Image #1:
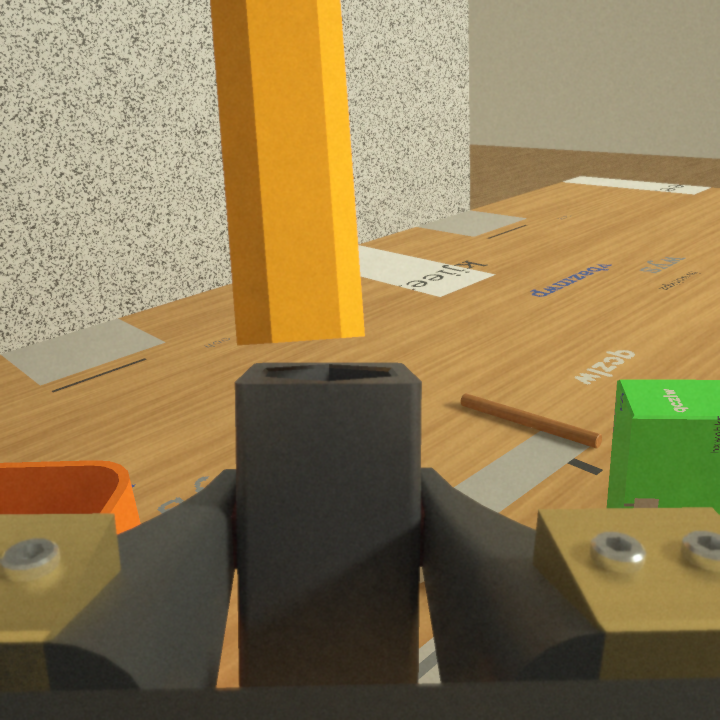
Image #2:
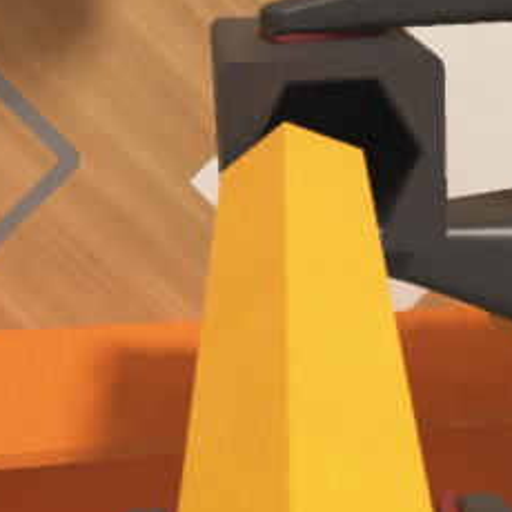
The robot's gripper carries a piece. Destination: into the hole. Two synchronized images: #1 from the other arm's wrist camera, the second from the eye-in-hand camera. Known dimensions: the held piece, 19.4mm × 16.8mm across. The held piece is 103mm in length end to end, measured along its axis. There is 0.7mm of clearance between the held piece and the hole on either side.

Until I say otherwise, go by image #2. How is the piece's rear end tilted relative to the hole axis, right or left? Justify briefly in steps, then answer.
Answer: Leading end at (298, 201)
50 mm back along its center line: (305, 362)
If it were straight, that would be at (338, 321)
The difference has a component of 33.8 px left
At about 11.25 px/mm, that's 33.8 / 11.25 = 3.0 mm
Its rear end leans asin(3.0 / 50) = 3° that way, so its leading end points right
Answer: Left

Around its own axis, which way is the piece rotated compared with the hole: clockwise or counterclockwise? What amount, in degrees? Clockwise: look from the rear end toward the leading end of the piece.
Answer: 23° clockwise

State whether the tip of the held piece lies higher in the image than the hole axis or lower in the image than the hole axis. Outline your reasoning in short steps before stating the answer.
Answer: Leading end at (298, 201), hole at (335, 158)
Gap along the axis ≈ 4.2 mm
Pushed straight in, it lands at (296, 193)
Its miss has a component of 34.3 px down in the image
Scale that way ≈ 8.14 px/mm
Offset = 34.3 / 8.14 = 4.2 mm
Answer: Lower

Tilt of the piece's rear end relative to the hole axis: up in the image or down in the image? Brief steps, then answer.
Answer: Leading end at (298, 201)
50 mm back along its center line: (305, 362)
If it were straight, that would be at (338, 321)
The difference has a component of 40.2 px down in the image
At about 10.76 px/mm, that's 40.2 / 10.76 = 3.7 mm
Its rear end leans asin(3.7 / 50) = 4° that way, so its leading end points up in the image
Answer: Down
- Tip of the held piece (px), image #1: (301, 340)
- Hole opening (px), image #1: (328, 371)
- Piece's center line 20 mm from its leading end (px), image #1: (291, 208)
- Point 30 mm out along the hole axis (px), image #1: (328, 160)
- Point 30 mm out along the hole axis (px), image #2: (362, 213)
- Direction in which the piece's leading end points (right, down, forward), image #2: [-0.06, -0.35, 0.93]
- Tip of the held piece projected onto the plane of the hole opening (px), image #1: (302, 368)

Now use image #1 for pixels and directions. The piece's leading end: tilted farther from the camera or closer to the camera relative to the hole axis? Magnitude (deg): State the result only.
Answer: 4° closer

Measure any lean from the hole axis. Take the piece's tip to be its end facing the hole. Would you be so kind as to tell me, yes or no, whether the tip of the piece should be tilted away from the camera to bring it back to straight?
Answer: Yes
